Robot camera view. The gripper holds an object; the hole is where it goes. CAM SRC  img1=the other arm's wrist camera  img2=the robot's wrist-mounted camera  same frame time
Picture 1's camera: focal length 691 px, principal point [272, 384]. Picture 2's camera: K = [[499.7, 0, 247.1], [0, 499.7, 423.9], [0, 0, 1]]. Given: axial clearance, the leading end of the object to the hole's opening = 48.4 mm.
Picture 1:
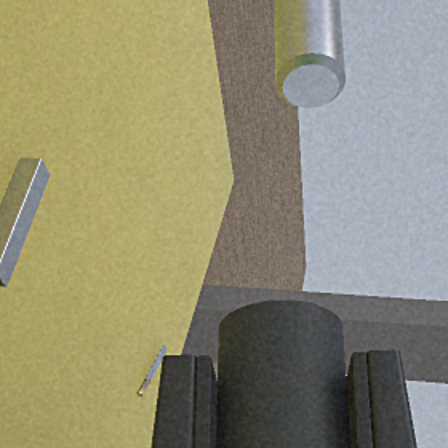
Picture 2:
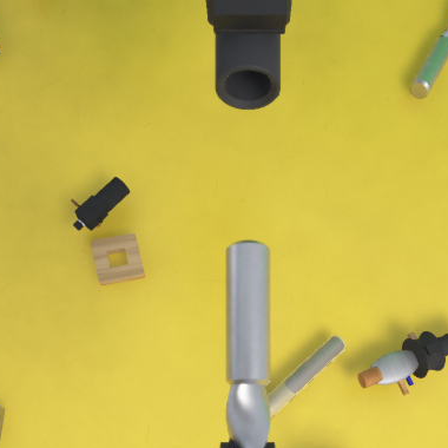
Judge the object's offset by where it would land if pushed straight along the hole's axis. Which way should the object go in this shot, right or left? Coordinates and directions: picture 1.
It should go left.

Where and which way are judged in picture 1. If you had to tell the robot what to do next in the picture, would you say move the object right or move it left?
I'd say move it left.

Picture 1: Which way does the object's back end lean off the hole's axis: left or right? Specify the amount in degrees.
0 deg

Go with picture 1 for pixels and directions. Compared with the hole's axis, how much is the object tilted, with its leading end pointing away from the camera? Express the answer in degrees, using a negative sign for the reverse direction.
0
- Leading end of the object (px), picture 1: [310, 87]
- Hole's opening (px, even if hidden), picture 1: [280, 328]
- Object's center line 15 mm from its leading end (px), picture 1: [307, 26]
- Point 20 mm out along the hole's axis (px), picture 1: [278, 220]
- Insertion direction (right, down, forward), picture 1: [0.02, 0.93, -0.37]
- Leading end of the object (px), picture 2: [248, 246]
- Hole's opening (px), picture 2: [247, 90]
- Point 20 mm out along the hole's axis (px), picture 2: [247, 158]
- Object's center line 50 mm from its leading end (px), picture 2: [248, 423]
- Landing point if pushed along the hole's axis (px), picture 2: [248, 74]
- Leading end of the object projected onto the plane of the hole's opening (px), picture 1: [322, 327]
